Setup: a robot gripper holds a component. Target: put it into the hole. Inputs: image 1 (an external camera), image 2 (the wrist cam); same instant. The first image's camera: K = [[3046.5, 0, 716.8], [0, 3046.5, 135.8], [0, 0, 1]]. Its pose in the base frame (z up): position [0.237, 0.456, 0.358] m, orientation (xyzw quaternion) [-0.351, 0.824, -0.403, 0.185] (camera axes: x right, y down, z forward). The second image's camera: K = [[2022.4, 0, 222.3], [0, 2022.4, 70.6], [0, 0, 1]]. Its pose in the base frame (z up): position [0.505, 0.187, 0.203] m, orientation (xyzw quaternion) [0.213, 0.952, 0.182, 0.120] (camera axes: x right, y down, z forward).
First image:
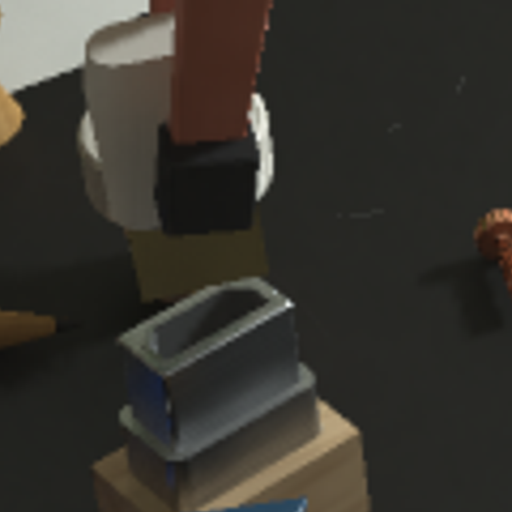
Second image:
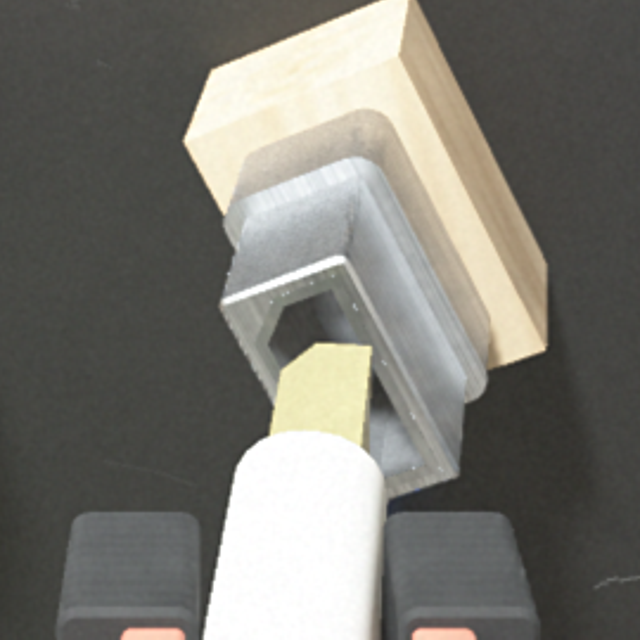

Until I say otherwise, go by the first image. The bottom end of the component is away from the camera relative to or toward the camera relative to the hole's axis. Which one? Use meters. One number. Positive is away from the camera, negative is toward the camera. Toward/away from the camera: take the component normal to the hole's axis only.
0.0004

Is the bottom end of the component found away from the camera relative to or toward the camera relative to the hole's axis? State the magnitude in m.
0.0004 m away

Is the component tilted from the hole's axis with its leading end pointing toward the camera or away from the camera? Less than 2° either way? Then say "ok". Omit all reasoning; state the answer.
ok

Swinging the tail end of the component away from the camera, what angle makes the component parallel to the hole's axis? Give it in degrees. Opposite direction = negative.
1.6

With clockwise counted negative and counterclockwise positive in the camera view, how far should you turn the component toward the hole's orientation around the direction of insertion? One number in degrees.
+26.4°

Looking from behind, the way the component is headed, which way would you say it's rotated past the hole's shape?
Clockwise.

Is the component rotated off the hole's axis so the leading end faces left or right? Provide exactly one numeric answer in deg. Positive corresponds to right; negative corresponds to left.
1.3

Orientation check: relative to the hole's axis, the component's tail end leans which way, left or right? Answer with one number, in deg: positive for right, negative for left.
-1.3
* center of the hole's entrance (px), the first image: (204, 319)
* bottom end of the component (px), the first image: (202, 273)
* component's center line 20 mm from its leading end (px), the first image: (183, 175)
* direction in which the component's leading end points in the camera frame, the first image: [0.04, 0.77, 0.63]
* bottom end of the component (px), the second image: (325, 438)
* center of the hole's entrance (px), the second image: (340, 391)
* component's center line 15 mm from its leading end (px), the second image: (311, 547)
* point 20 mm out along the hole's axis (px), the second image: (316, 523)
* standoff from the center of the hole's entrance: 0.0089 m
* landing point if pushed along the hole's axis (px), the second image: (335, 383)
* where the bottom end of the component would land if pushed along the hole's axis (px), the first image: (209, 316)
